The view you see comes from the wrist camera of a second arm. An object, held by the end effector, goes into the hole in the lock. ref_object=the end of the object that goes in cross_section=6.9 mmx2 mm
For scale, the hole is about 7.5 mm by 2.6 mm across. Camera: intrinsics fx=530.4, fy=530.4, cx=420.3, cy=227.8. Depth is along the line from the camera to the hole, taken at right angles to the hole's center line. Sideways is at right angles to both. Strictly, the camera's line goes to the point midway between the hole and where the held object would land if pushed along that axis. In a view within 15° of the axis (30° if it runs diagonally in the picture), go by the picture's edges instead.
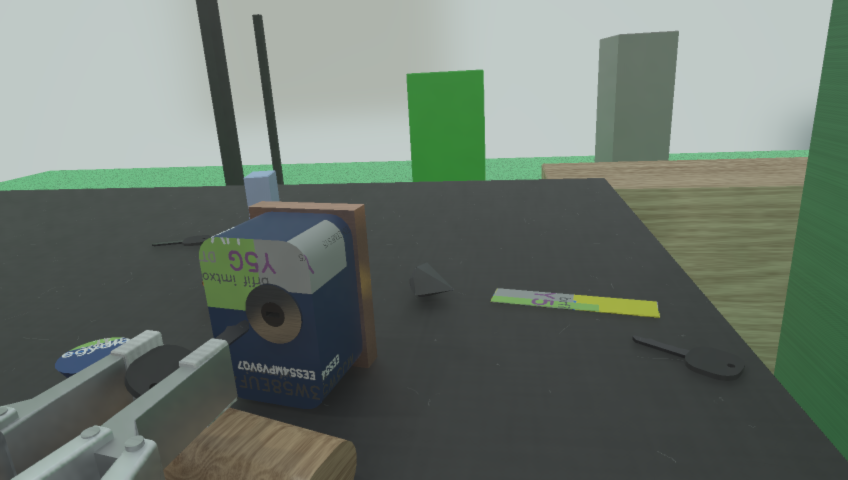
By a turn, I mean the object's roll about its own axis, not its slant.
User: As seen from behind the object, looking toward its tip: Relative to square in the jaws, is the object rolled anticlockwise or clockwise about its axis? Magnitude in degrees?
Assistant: 31° clockwise
